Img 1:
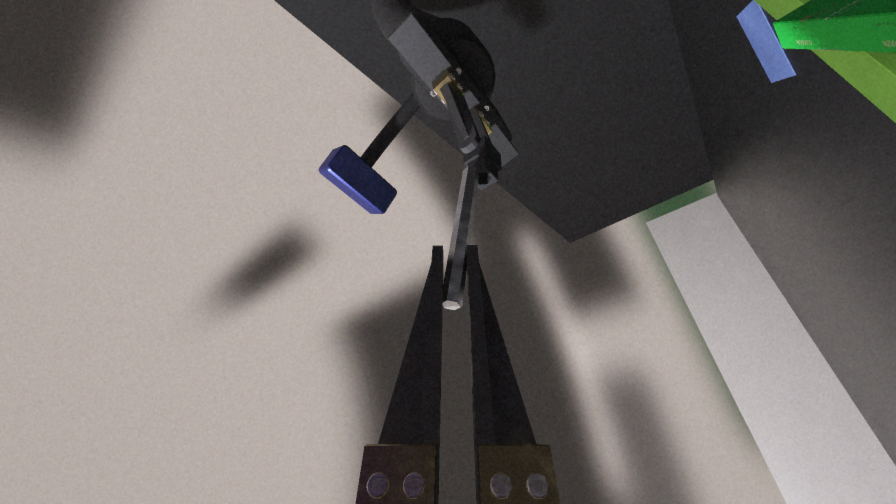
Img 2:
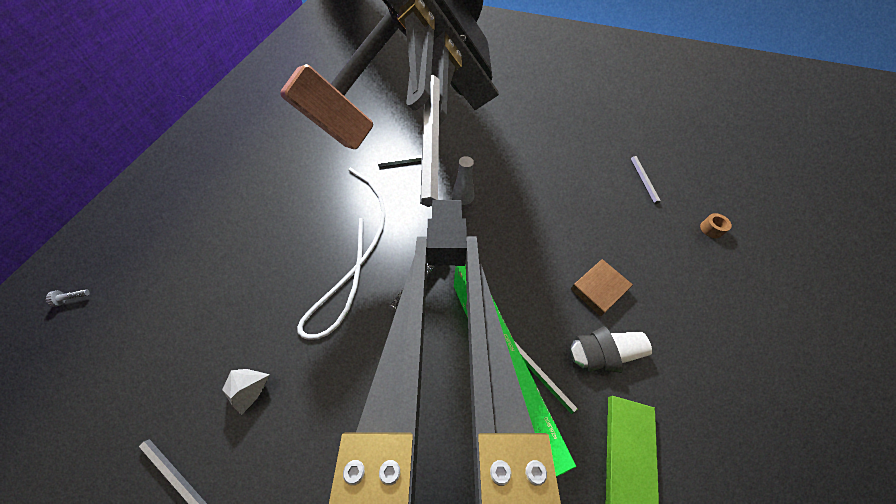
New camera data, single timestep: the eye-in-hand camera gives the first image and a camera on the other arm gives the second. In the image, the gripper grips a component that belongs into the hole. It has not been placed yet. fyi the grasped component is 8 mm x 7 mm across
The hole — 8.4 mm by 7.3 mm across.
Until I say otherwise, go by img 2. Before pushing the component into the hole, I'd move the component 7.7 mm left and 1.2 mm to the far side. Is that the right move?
No. That move goes the wrong way. Swing the component's rear end 6 degrees to the far side, pivoting on its tip. Twist it 18 degrees counterclockwise, as seen from its rear end. Shift the component 7.7 mm right and 1.2 mm to the far side. Then guide it straight in.
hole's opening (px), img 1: (482, 178)
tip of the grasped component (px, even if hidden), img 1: (471, 171)
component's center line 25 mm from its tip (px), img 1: (465, 208)
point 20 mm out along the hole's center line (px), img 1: (483, 205)
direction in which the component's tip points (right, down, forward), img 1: [0.14, -0.77, 0.62]
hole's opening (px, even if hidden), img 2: (446, 207)
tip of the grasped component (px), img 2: (428, 202)
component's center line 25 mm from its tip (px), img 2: (430, 155)
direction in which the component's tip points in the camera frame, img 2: [0.00, 0.90, -0.44]
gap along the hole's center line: 1.3 mm
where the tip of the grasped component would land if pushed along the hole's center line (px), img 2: (428, 205)
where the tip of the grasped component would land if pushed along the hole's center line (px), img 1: (471, 170)
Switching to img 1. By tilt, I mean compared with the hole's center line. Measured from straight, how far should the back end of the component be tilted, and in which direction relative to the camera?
3°, toward the camera
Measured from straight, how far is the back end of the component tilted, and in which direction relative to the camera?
3°, away from the camera
